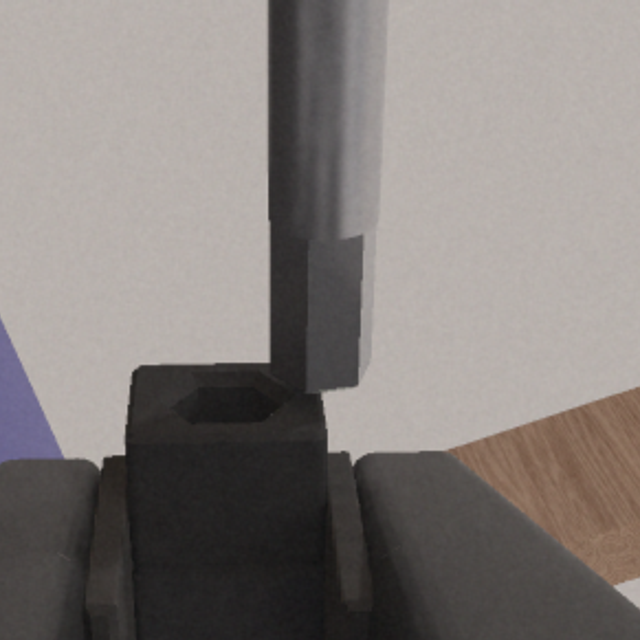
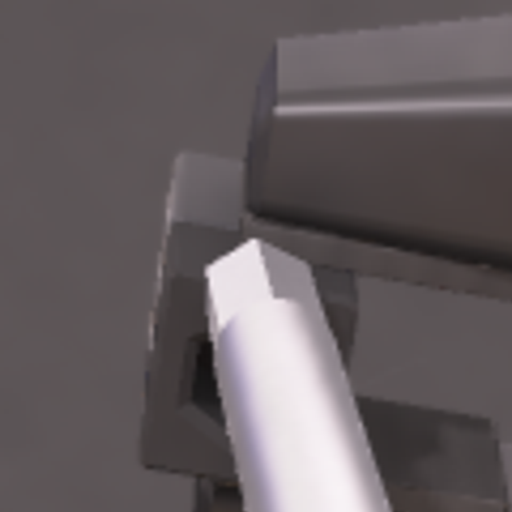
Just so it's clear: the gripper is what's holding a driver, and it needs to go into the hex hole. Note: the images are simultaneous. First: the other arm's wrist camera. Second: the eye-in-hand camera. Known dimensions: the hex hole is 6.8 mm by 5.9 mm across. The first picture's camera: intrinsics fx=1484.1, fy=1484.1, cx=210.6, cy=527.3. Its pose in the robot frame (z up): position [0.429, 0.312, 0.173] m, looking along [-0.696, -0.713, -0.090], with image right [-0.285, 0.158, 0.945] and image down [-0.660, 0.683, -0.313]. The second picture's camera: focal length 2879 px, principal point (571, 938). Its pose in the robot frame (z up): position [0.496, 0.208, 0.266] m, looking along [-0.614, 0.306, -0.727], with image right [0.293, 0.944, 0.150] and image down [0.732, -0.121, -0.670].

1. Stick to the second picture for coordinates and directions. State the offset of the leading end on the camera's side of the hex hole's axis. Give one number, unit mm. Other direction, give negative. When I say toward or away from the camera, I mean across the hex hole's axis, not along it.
6

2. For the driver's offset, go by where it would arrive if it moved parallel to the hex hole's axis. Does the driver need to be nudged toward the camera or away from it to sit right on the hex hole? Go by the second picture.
Away from it
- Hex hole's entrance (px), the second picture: (247, 386)
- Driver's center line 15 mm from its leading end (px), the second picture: (285, 394)
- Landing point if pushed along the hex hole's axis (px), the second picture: (257, 284)
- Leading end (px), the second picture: (257, 292)

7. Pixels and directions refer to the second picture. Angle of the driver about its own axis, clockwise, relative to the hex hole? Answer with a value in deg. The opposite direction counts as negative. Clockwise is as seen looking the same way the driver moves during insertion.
-11.2

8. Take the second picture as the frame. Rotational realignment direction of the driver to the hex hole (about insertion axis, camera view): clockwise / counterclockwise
clockwise
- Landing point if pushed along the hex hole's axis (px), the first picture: (320, 392)

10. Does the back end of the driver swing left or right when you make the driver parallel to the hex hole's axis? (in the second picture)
Left

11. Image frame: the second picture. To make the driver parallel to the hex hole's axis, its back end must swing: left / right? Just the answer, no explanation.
Left
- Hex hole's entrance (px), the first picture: (225, 396)
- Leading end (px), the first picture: (320, 372)

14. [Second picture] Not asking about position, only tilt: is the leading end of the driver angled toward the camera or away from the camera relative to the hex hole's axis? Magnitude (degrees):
1.0° toward
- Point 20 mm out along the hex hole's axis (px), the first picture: (218, 56)
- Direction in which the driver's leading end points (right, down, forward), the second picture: [-0.18, -0.52, 0.83]

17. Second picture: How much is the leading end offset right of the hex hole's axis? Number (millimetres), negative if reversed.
1
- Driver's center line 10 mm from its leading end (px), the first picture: (323, 216)

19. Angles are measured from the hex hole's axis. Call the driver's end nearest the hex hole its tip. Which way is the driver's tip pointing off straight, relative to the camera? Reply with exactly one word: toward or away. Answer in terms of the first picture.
away

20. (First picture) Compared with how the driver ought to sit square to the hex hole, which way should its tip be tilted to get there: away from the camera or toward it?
Toward it

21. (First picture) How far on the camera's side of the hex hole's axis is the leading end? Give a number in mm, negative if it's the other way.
-1

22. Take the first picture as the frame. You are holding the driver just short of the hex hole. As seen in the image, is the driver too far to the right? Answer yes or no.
Yes

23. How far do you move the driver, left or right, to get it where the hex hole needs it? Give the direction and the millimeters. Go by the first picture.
6 mm left
